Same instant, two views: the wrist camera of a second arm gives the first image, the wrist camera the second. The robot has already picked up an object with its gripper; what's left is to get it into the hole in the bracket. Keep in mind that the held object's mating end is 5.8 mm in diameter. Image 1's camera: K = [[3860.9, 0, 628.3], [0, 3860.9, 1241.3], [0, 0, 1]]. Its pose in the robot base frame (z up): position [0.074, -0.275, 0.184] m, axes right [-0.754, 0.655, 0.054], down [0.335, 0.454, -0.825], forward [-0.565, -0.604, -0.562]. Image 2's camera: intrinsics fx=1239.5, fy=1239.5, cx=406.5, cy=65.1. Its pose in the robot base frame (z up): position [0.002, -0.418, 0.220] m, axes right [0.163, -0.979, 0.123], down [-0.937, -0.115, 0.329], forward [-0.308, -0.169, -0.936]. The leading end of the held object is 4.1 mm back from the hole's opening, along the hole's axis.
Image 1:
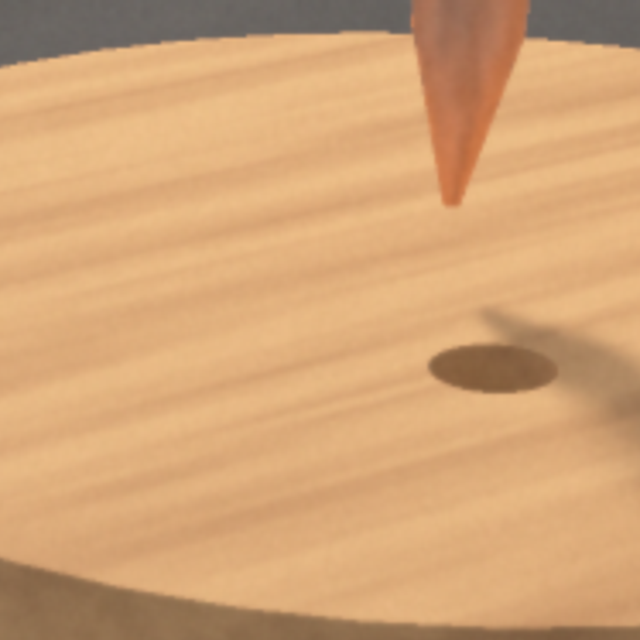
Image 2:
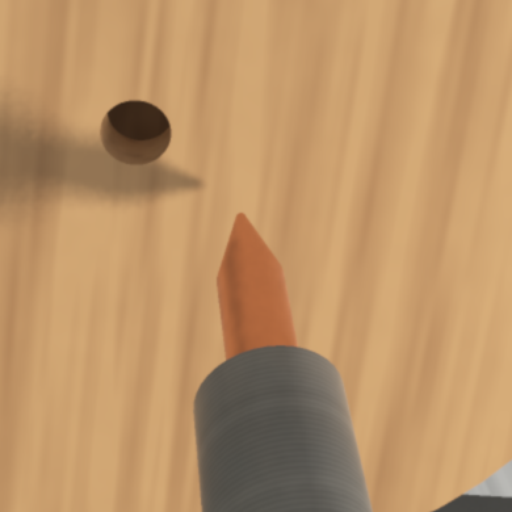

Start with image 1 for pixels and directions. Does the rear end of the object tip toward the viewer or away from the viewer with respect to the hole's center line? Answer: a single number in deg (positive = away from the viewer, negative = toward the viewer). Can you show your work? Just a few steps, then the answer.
If it were straight, the object would be seen about 71° from end-on
It's seen about 83° from end-on
Its rear end leans 83 - 71 = 12° away from the viewer, so its tip points toward the viewer
So: 12

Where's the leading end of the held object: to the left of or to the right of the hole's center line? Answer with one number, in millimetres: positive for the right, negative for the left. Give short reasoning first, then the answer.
Tip at x=451, y=206, hole at x=493, y=368
Gap along the axis ≈ 4.1 mm
Pushed straight in, it lands at x=448, y=283
Its miss has a component of 47.1 px to the left
Scale that way ≈ 19.93 px/mm
Offset = 47.1 / 19.93 = 2.4 mm
So: -2.4

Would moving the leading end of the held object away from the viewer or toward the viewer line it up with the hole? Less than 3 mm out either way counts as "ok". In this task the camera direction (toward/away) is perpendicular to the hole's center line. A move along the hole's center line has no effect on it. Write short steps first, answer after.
Image 1: tip at x=451, y=206, hole at x=493, y=368
Image 2: tip at x=240, y=216, hole at x=135, y=132
Let g be the gap along the axis, d the offset away from image 1's camera, and s the offset to the right in image 1
s ≈ -2.4 mm
In image 1 it looks 7.9 mm out along the axis: 0.93 g + 0.37 d = 7.9
In image 2 it looks 10.7 mm across the axis (right is positive): 0.83 d - 0.56 s = 10.7
Solving: g = 4.0 mm, d = 11.3 mm
So: toward

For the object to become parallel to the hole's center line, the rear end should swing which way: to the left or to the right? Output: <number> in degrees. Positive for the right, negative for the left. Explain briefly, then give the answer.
Tip at x=451, y=206
10 mm back along its center line: x=471, y=1
If it were straight, that would be at x=456, y=8
The difference has a component of 13.8 px to the right
At about 20.17 px/mm, that's 13.8 / 20.17 = 0.7 mm
Its rear end leans asin(0.7 / 10) = 4° that way, so its tip points to the left
So: -4
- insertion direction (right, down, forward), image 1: [-0.05, 0.83, 0.56]
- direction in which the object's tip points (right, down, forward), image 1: [-0.12, 0.92, 0.37]
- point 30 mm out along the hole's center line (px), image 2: x=100, y=298
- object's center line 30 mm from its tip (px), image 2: x=281, y=475
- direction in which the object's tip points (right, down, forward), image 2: [-0.21, -0.51, 0.83]
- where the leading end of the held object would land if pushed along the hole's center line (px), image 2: x=240, y=197
